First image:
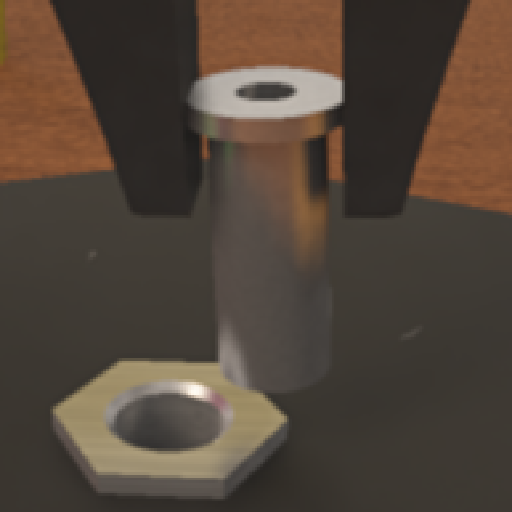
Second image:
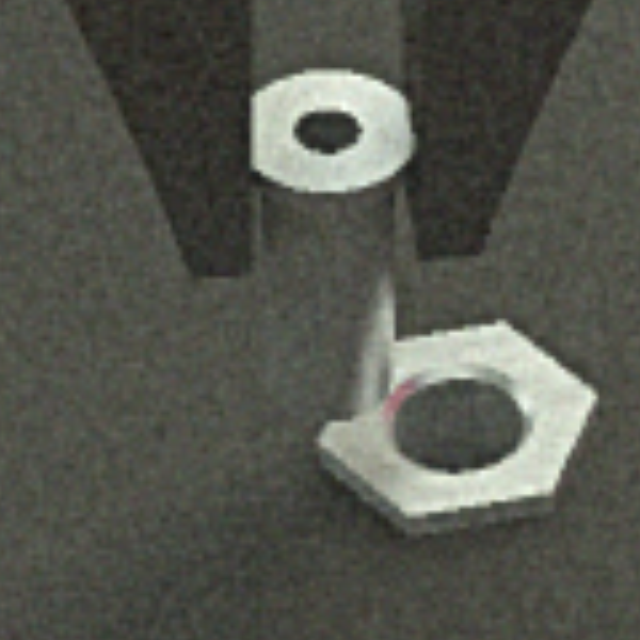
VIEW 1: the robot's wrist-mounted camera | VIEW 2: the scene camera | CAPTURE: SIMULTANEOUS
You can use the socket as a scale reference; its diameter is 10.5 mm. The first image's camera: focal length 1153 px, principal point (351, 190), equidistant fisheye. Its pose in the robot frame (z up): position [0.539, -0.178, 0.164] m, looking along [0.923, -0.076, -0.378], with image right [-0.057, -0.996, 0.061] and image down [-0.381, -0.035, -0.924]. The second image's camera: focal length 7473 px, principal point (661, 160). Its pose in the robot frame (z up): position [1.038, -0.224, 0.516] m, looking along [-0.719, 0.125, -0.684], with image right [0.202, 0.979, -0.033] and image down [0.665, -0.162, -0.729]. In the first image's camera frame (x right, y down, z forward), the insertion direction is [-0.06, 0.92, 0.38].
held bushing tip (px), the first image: (274, 363)
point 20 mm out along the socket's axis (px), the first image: (166, 219)
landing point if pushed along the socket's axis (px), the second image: (334, 435)
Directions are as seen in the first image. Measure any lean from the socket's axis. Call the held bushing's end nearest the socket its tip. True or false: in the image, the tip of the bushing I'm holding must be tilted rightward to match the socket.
False
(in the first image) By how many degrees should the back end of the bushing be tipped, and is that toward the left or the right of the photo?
4°, toward the right.
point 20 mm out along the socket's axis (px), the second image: (444, 232)
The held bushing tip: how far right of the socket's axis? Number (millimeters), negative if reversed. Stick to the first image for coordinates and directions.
9.7
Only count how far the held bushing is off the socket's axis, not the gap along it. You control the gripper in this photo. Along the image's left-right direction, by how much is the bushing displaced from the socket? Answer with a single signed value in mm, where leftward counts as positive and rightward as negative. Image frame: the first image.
-9.7 mm
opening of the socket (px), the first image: (169, 415)
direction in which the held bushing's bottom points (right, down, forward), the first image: [0.00, 0.92, 0.38]
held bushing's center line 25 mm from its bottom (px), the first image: (266, 98)
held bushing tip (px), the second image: (328, 377)
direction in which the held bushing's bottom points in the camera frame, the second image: [-0.03, 0.74, 0.67]
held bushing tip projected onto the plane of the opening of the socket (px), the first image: (272, 421)
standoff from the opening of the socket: 6.3 mm
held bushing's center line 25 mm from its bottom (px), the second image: (327, 137)
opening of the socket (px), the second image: (457, 418)
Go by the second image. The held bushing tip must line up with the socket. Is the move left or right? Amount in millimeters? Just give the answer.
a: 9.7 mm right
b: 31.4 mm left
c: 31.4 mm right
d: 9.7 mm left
a
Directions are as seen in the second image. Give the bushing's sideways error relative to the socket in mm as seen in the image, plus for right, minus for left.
-9.7 mm
